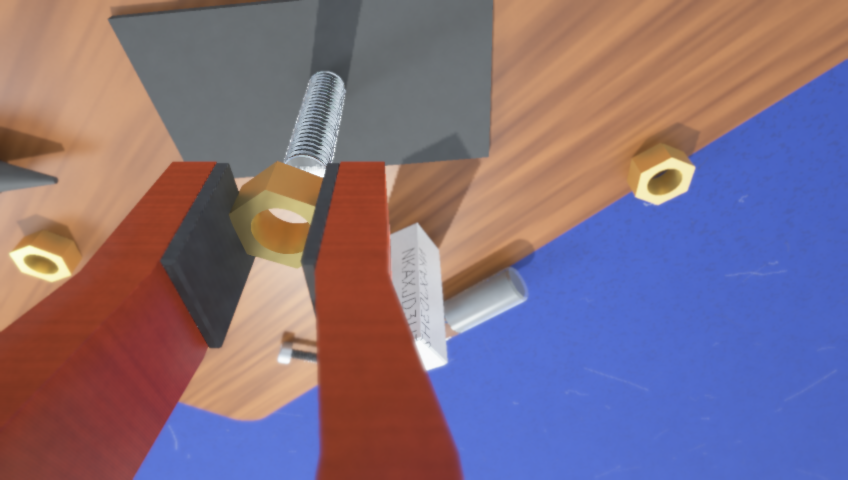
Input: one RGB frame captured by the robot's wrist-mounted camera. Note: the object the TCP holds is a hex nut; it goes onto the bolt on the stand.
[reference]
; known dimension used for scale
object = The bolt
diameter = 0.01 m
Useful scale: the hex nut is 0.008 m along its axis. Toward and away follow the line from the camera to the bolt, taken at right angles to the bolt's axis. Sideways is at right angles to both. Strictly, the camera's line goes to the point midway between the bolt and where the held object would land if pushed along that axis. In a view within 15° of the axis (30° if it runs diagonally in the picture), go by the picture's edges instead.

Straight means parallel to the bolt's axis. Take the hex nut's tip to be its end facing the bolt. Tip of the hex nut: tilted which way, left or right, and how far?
2° to the right
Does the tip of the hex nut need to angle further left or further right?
Further left
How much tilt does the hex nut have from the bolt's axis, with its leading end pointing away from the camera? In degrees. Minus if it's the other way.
1
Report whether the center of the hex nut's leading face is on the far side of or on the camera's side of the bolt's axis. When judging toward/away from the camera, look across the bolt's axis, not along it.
Camera's side
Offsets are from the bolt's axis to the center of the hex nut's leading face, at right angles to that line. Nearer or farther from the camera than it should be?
nearer
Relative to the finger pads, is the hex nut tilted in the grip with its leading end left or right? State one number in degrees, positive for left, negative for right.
0
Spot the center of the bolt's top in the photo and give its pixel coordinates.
(305,175)
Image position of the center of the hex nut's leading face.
(292,201)
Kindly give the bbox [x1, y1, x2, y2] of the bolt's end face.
[282, 155, 328, 192]
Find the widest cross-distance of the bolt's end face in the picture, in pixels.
47
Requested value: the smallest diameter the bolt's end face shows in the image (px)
36
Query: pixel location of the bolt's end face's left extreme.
(282,168)
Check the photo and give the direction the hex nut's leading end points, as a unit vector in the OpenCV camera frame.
[0.00, -0.69, 0.73]
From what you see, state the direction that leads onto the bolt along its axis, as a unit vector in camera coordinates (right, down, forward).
[-0.03, -0.70, 0.71]
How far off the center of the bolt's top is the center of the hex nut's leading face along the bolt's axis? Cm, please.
1.2 cm
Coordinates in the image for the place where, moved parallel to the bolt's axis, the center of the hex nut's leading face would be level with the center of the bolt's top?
(302,163)
